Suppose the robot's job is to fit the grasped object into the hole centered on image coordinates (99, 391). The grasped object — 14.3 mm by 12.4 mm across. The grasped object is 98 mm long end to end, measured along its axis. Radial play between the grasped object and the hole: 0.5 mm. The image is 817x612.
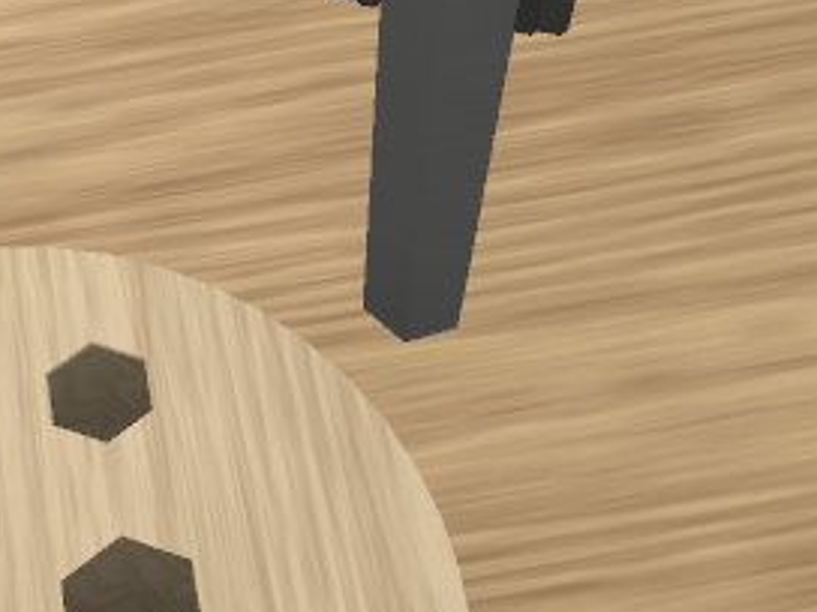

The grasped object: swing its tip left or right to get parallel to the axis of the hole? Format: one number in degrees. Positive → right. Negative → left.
-1
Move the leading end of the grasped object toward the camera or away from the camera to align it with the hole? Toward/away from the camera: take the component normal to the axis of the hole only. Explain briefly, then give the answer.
Tip at (415, 295), hole at (99, 391)
Gap along the axis ≈ 10.9 mm
Pushed straight in, it lands at (409, 338)
Its miss has a component of 48.2 px away from the camera
Scale that way ≈ 6.4 px/mm
Offset = 48.2 / 6.4 = 7.5 mm
=> toward
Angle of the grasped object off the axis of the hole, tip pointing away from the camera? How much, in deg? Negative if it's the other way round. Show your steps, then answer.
If it were straight, the grasped object would be seen about 33° from end-on
It's seen about 23° from end-on
Its top leans 33 - 23 = 10° toward the camera, so its tip points away from the camera
=> 10
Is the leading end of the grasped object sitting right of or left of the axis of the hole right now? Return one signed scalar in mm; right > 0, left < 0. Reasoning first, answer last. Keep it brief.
Tip at (415, 295), hole at (99, 391)
Gap along the axis ≈ 10.9 mm
Pushed straight in, it lands at (409, 338)
Its miss has a component of 311.1 px right
Scale that way ≈ 7.41 px/mm
Offset = 311.1 / 7.41 = 42.0 mm
=> 42.0
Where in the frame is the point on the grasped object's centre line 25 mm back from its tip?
(425, 212)
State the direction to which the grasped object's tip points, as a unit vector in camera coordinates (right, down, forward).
[0.08, 0.44, 0.89]
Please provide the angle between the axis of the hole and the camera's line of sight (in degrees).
30
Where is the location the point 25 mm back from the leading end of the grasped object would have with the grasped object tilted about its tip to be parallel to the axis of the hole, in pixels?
(428, 182)
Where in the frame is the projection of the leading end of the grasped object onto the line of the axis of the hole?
(92, 350)
